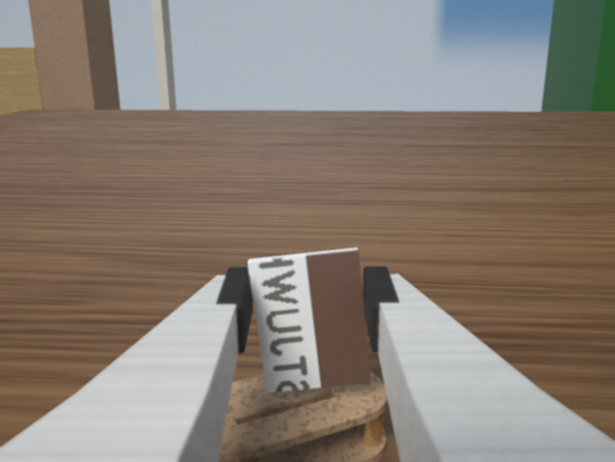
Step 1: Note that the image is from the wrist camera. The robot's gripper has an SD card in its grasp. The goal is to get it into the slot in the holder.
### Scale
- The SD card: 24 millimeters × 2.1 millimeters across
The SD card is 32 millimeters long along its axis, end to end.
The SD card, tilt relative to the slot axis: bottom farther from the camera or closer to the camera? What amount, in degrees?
3 degrees closer
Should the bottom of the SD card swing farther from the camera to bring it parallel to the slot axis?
Yes
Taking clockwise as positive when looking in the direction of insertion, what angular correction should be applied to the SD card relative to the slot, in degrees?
-25°
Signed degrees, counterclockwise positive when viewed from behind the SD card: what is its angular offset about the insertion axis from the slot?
-25
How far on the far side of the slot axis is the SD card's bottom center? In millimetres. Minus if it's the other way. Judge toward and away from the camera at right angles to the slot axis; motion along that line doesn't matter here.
0
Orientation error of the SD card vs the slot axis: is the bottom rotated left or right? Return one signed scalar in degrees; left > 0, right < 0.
-6
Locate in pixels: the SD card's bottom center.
(318, 385)
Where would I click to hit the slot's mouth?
(287, 405)
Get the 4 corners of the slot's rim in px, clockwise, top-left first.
(235, 416), (331, 390), (335, 395), (239, 422)
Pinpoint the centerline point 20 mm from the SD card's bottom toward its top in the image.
(309, 305)
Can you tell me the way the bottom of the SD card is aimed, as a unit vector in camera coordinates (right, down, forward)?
[0.11, 0.96, 0.26]
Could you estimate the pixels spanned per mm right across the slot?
4.3
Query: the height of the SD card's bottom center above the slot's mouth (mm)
5
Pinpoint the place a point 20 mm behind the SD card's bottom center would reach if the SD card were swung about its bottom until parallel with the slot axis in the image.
(318, 306)
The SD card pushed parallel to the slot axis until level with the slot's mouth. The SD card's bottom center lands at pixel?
(318, 404)
